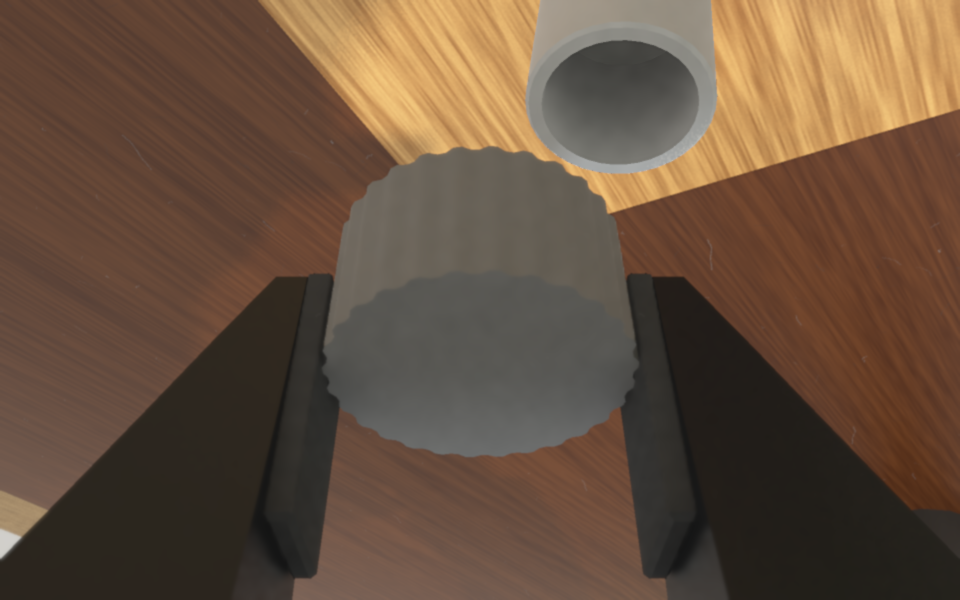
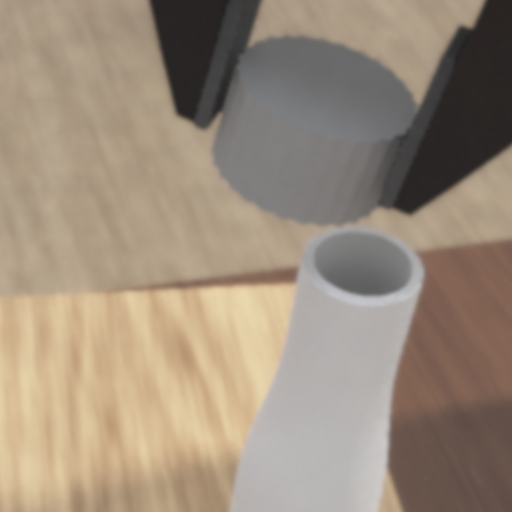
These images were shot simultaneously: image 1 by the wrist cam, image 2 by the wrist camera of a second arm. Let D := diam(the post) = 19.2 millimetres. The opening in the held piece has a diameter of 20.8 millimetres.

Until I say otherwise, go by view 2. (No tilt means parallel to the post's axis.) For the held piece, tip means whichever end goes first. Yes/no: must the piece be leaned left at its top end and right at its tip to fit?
yes

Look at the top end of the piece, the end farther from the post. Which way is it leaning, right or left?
Right

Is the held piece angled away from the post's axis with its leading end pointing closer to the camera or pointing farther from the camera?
closer

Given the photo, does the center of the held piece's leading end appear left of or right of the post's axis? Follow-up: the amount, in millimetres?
left, 12.6 mm

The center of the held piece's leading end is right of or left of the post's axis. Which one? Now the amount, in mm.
left, 12.6 mm
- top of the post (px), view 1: (618,107)
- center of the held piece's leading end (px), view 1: (480,256)
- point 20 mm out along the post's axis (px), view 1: (611,256)
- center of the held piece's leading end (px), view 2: (297,169)
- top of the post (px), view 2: (362,263)
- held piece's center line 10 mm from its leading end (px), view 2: (318,111)
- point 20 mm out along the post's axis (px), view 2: (389,157)
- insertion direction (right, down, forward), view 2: [-0.05, 0.68, 0.73]
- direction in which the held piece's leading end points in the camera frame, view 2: [-0.20, 0.67, 0.71]
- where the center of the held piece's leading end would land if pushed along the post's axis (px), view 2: (281,259)
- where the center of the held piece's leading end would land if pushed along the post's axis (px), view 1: (501,136)

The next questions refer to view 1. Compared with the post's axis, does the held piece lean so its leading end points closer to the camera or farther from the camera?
farther

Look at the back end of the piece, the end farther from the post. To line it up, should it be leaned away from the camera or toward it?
Away
